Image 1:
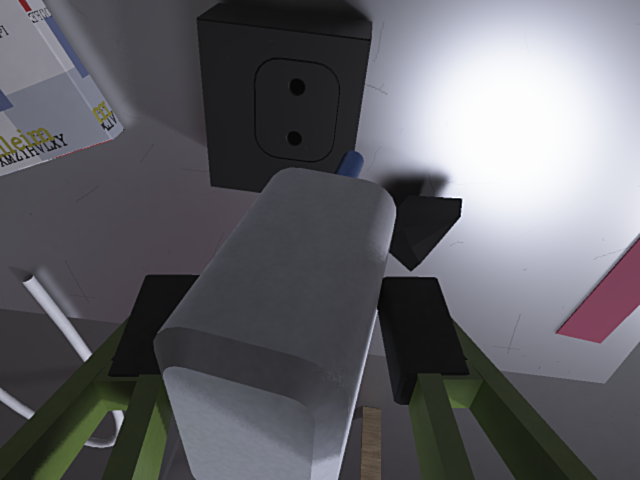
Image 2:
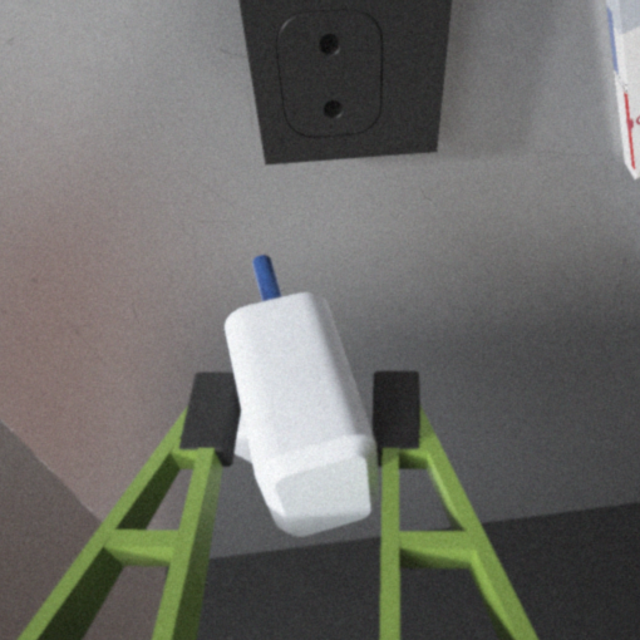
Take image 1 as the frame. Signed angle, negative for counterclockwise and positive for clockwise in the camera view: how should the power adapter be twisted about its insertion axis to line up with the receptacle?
2°
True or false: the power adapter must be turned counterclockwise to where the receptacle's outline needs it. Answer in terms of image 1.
False
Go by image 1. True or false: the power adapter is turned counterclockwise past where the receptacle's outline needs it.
True
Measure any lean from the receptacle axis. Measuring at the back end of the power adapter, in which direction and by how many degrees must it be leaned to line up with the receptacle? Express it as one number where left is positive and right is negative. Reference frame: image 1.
-9°
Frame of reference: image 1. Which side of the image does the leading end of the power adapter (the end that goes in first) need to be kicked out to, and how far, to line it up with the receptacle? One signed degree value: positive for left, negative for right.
9°
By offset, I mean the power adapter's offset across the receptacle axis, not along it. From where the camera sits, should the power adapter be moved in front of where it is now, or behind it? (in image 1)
behind
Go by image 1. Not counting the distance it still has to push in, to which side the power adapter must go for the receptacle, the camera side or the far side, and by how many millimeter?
To the far side, 15 mm.
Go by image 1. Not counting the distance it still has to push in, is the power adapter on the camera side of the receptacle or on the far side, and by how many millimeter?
On the camera side, 15 mm.
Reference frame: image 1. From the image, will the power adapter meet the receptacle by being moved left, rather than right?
Yes
